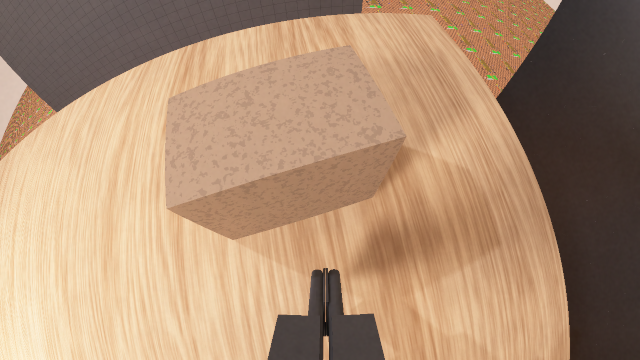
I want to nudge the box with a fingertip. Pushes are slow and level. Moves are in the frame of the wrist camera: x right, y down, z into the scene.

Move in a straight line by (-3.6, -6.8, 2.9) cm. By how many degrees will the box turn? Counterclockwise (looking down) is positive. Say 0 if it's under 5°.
-27

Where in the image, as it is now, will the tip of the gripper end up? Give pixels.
(267, 159)

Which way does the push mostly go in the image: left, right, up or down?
up

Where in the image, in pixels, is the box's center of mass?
(281, 152)

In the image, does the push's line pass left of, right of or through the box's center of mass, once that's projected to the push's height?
Left of it
